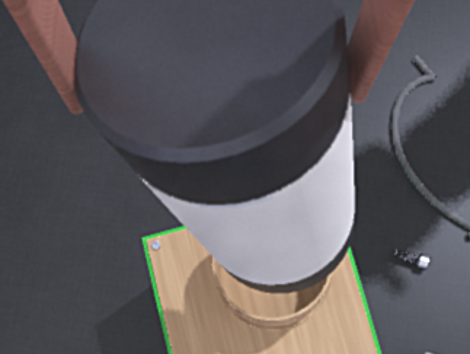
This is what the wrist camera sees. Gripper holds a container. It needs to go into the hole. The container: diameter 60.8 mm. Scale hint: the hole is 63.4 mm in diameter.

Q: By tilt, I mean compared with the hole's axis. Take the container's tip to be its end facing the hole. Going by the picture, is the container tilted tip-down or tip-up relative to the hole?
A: tip-down
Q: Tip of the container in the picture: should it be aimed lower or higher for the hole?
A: higher
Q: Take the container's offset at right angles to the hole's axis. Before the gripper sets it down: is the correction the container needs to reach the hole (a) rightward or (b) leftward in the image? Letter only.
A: b
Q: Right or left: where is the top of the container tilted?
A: left
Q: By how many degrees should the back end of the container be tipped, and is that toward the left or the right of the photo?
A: 7°, toward the right.
